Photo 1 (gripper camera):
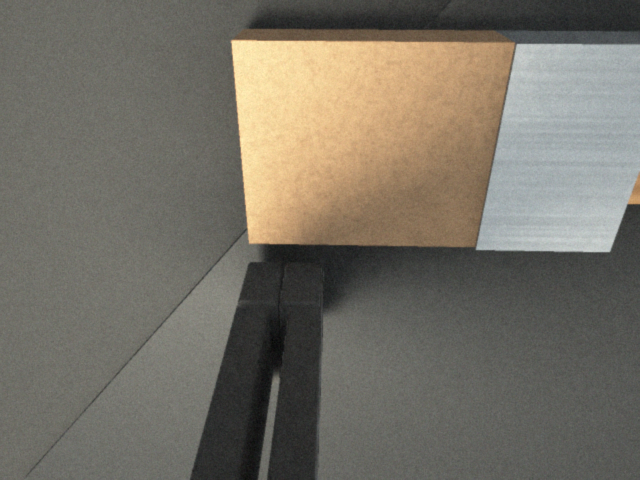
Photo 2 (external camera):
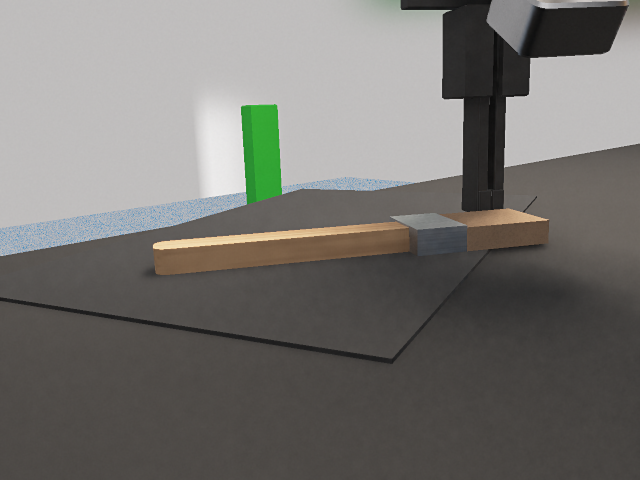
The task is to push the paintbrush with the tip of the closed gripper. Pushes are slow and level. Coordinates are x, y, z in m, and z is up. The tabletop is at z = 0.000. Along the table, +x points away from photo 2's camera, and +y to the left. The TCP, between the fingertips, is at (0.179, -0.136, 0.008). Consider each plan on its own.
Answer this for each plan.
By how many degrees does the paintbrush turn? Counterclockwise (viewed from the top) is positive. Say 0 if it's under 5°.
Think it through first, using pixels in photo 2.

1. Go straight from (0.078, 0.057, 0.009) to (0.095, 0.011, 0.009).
Center of mass: (386, 237)
Path: (93, 265) to (206, 252)
Looking along the push, its line passes 0.001 m left of the center of mass.
That leaves almost no lever to turn it.
Answer: 0

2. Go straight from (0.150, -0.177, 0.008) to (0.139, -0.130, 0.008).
Center of mass: (386, 237)
Path: (570, 218) to (490, 225)
The line of the push goes through the center of mass.
That leaves almost no lever to turn it.
Answer: 0

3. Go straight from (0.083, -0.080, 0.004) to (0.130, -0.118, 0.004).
Center of mass: (386, 237)
Path: (409, 261) to (470, 236)
Looking along the push, its line passes 0.031 m right of the center of mass.
Pushing on the right turns it counterclockwise.
Answer: 12
